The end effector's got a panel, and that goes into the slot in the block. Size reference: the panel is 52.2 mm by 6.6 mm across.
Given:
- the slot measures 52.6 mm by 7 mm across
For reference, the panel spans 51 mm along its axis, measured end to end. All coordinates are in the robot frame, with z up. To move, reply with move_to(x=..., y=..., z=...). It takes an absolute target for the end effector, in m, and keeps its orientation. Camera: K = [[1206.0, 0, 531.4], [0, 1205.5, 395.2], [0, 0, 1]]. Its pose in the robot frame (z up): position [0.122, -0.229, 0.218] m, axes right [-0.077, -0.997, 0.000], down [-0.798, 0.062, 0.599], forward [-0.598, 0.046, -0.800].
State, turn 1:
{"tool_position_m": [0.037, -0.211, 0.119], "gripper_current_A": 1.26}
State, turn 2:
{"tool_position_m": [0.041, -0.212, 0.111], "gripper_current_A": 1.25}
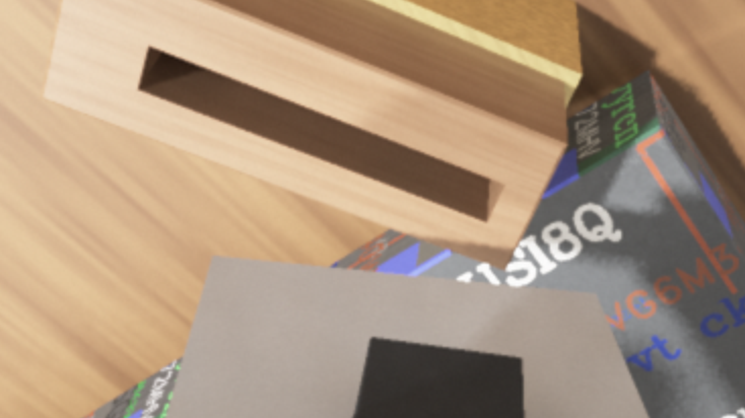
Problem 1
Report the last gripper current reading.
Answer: 1.25 A
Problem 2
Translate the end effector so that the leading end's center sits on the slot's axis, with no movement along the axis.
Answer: move_to(x=0.057, y=-0.201, z=0.111)
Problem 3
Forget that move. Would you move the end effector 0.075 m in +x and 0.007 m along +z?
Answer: move_to(x=0.116, y=-0.212, z=0.118)
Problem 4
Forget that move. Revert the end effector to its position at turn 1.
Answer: move_to(x=0.037, y=-0.211, z=0.119)
